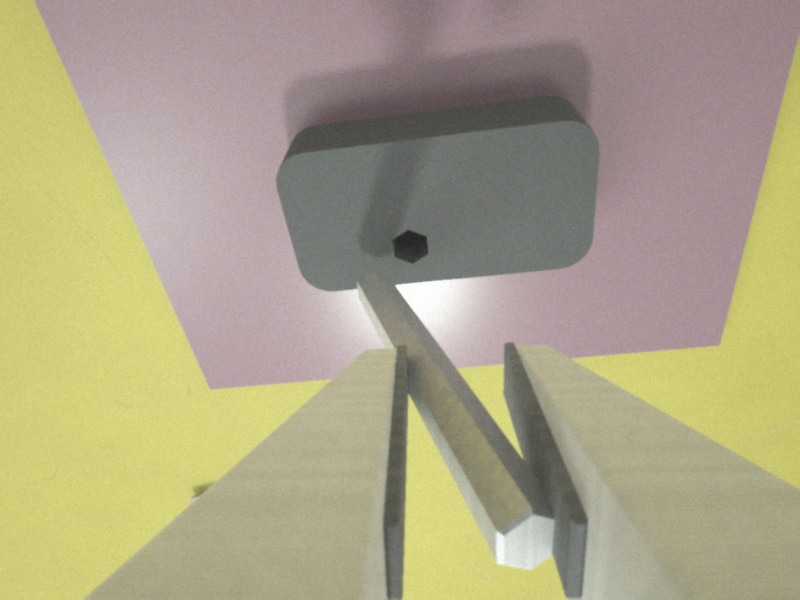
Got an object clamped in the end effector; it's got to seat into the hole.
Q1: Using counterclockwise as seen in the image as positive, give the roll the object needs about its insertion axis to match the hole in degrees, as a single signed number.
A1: 5
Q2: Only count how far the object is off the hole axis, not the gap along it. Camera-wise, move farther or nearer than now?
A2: Nearer
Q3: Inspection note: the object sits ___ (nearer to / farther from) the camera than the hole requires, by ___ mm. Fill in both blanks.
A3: Farther from, 6 mm
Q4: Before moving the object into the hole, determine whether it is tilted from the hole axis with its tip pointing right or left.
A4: Left
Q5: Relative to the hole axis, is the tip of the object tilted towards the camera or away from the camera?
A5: Away
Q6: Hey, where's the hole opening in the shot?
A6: [410, 247]
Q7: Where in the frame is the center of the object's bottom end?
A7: [373, 286]
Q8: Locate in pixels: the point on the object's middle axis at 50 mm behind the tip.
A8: [450, 410]
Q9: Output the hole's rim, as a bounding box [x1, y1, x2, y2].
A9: [392, 230, 428, 263]
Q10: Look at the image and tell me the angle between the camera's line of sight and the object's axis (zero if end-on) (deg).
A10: 23°
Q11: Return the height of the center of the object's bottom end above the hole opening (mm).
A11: 8 mm
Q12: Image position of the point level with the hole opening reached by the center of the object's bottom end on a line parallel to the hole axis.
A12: [375, 266]
